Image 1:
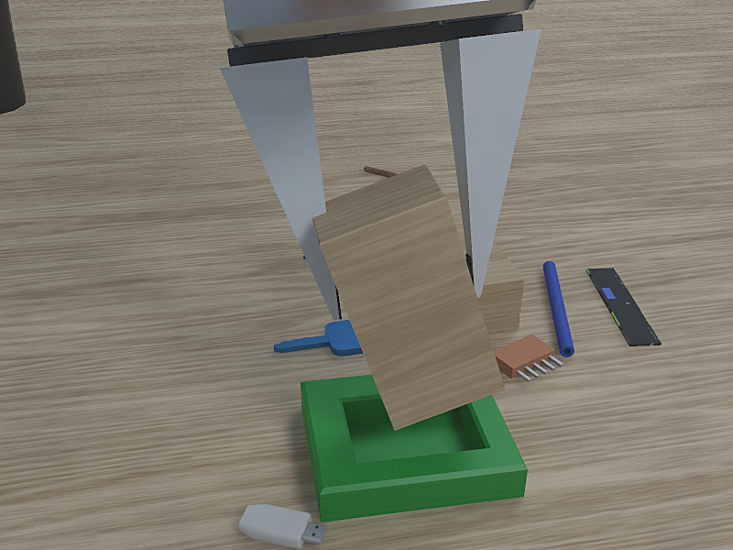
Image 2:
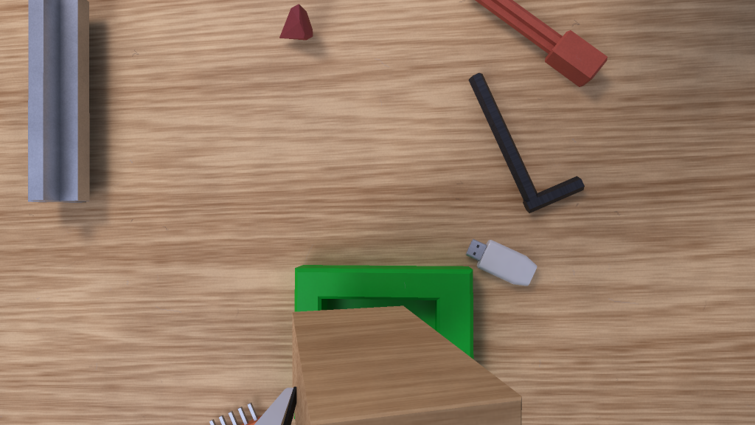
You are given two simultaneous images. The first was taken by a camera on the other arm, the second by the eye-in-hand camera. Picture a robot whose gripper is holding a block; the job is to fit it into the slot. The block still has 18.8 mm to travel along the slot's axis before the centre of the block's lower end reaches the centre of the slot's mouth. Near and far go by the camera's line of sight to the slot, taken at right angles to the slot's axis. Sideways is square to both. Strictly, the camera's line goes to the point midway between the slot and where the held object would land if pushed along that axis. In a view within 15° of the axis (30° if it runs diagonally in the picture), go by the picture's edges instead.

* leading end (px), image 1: [440, 387]
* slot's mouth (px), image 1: [411, 422]
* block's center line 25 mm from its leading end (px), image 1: [422, 337]
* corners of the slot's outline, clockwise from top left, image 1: [342, 399], [461, 387], [486, 445], [356, 460]
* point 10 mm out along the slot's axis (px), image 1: [412, 402]
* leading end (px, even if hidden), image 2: [349, 346]
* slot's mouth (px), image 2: [378, 342]
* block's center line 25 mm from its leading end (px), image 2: [362, 370]
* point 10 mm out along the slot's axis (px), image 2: [376, 349]
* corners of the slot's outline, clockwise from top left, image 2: [320, 299], [437, 300], [437, 386], [320, 383]
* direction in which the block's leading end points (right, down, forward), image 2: [-0.24, -0.01, 0.97]
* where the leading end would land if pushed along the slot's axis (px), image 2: [355, 333]
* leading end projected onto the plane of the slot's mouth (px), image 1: [438, 425]

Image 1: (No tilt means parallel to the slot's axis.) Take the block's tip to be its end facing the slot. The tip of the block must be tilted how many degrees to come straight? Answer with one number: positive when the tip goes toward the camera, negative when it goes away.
+3°

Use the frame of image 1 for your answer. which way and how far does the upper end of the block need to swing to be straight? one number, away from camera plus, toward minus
+3°

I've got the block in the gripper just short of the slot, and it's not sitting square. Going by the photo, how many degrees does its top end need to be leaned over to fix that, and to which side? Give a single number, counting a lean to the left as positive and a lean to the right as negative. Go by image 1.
-18°

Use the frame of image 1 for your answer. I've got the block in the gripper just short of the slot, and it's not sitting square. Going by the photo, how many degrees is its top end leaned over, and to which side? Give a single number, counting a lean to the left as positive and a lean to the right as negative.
18°

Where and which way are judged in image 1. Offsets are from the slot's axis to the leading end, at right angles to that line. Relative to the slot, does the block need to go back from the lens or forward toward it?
Back from the lens, 0.9 mm.

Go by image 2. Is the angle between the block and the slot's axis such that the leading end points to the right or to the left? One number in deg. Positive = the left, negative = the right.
18

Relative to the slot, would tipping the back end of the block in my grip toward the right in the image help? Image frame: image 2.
No
